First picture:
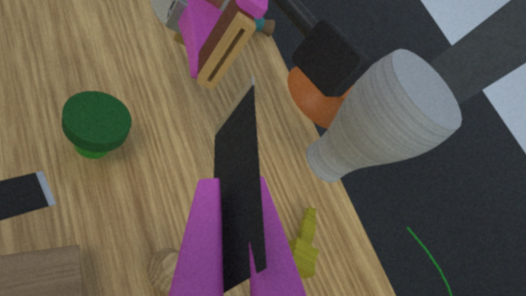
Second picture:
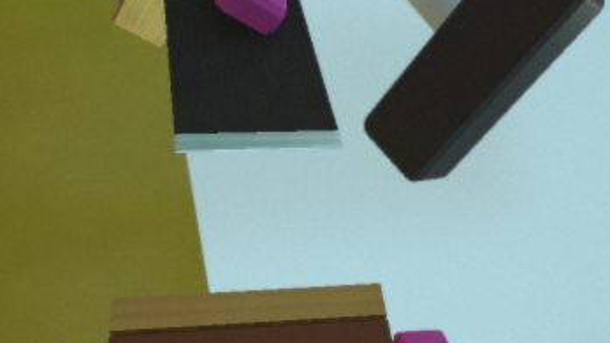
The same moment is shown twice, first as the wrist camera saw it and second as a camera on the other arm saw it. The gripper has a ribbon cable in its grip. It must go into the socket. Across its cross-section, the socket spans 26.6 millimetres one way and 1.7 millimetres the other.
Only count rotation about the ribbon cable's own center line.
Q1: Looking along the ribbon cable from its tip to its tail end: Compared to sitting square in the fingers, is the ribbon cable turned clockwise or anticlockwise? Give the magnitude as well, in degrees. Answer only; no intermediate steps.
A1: anticlockwise, 30°
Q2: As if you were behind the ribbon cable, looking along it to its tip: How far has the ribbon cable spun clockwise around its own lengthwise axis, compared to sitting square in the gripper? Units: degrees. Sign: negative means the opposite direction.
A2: 30
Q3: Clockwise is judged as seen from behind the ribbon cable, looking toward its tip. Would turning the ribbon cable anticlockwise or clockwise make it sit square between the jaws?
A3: anticlockwise
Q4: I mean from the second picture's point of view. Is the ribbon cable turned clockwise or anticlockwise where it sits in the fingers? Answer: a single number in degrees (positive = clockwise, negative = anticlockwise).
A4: -30
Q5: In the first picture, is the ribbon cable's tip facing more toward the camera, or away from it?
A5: away
